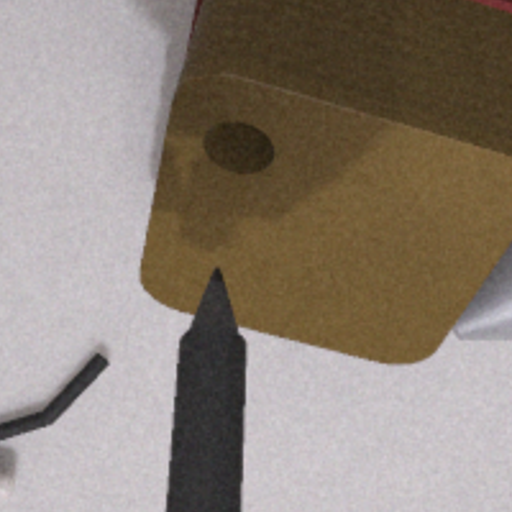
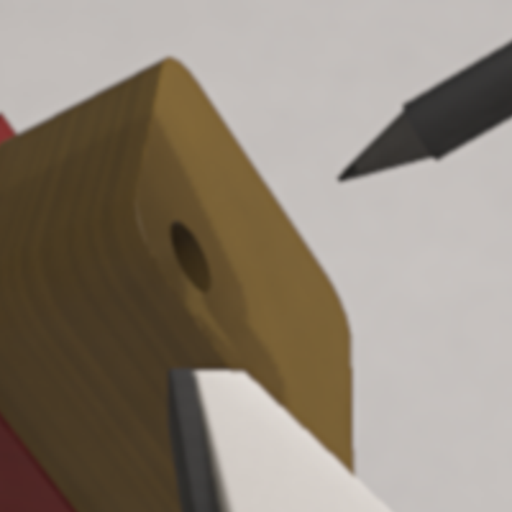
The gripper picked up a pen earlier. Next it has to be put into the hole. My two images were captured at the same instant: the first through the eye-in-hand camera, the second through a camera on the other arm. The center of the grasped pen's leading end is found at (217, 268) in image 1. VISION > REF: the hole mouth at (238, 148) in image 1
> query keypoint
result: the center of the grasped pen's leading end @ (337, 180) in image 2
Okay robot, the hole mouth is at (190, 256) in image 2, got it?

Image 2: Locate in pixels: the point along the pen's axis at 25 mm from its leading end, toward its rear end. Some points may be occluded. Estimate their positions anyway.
(484, 95)
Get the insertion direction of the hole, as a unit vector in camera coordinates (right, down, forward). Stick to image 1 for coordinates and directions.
[0.12, -0.81, 0.57]
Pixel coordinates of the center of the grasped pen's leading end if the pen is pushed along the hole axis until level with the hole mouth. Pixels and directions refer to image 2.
(189, 248)
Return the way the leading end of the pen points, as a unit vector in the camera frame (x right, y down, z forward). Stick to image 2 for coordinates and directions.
[-0.82, 0.52, 0.24]
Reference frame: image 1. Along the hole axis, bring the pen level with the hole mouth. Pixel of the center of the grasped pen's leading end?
(246, 147)
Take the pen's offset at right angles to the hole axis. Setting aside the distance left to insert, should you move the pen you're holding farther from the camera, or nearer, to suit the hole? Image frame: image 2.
Nearer
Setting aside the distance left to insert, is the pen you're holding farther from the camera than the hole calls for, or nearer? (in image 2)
Farther
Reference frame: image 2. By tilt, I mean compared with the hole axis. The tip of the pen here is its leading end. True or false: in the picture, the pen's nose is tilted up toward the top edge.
False
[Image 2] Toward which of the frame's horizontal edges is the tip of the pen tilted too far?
Toward the bottom edge
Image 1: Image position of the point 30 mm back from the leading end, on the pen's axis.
(207, 442)
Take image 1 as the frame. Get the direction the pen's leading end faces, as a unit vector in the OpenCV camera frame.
[-0.02, -0.82, 0.57]
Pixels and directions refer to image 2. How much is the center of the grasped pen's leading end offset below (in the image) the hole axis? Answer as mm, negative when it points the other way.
-1.2
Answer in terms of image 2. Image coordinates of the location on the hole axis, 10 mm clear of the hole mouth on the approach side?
(246, 230)
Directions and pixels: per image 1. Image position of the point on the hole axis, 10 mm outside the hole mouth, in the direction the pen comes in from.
(228, 191)
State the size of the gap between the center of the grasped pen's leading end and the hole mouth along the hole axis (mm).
26.3 mm
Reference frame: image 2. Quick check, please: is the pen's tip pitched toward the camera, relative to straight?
Yes
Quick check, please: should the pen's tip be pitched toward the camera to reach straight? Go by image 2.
No
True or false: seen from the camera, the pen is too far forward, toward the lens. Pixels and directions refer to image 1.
True
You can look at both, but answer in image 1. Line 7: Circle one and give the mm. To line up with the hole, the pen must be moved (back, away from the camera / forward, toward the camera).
Back, away from the camera, 0.7 mm
